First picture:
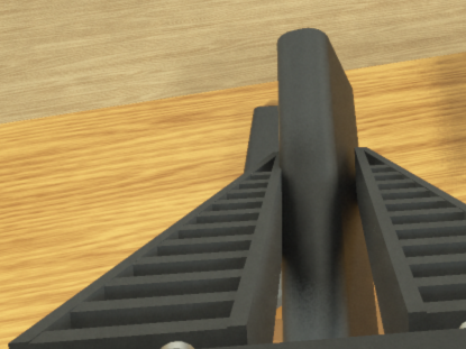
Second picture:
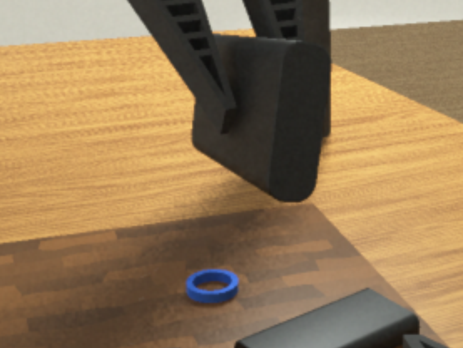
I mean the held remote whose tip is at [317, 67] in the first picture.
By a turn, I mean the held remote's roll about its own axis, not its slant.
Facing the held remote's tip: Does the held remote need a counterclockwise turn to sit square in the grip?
Yes

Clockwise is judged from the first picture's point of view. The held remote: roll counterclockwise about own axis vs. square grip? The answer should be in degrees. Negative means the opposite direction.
+15

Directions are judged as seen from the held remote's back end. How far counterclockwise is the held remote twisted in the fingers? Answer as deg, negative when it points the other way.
+15

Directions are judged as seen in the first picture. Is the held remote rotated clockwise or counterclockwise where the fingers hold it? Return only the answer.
Counterclockwise
